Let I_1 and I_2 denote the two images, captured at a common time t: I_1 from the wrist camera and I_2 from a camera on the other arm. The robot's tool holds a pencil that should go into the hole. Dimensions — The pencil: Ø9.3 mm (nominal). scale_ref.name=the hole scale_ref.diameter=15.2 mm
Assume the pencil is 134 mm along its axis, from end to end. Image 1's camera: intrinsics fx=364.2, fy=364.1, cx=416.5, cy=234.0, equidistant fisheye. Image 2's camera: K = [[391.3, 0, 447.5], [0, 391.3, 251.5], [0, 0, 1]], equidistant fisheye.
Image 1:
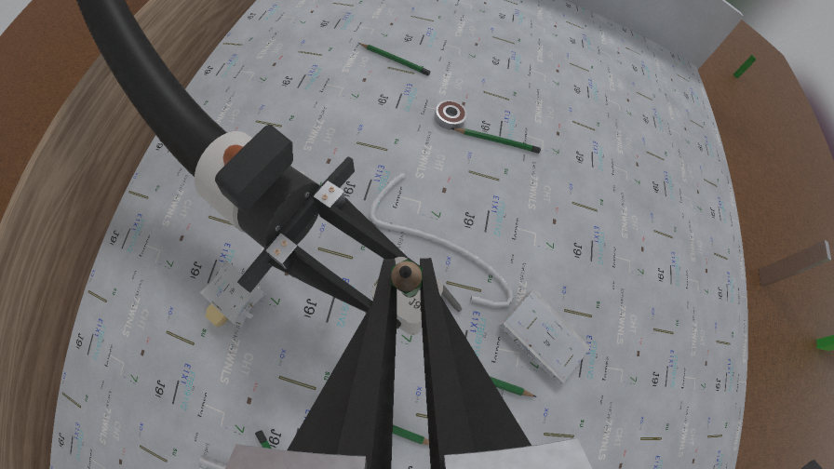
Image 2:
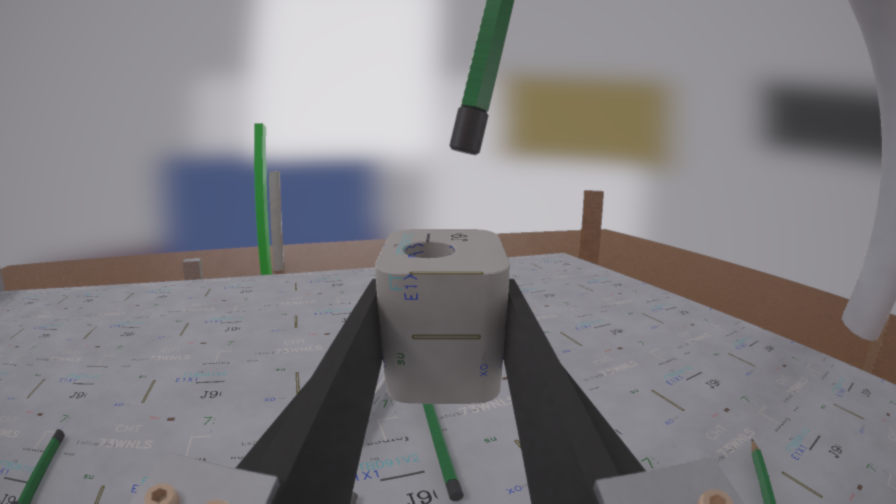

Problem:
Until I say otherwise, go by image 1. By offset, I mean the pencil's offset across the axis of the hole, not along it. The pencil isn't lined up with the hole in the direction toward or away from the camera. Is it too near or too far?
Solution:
Too near

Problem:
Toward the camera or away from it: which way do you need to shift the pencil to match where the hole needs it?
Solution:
Away
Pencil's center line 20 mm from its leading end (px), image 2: (479, 87)
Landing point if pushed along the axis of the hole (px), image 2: (462, 241)

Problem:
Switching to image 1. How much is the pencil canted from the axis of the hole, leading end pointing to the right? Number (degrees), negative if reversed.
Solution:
1

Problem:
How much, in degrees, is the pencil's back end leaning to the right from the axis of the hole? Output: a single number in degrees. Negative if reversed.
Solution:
-1

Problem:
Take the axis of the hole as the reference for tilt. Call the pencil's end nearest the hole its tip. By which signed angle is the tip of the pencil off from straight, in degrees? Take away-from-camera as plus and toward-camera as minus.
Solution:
+15°

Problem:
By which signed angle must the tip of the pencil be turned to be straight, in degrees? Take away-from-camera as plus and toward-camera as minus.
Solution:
-15°
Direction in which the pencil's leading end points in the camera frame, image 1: [-0.01, 0.18, 0.98]
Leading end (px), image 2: (463, 152)
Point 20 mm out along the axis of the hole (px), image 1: (409, 273)
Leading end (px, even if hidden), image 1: (410, 289)
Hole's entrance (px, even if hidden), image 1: (409, 283)
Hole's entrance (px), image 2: (429, 248)
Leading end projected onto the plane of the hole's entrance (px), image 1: (409, 301)

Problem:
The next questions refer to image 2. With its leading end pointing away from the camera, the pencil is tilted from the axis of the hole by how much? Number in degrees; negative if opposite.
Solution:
-7
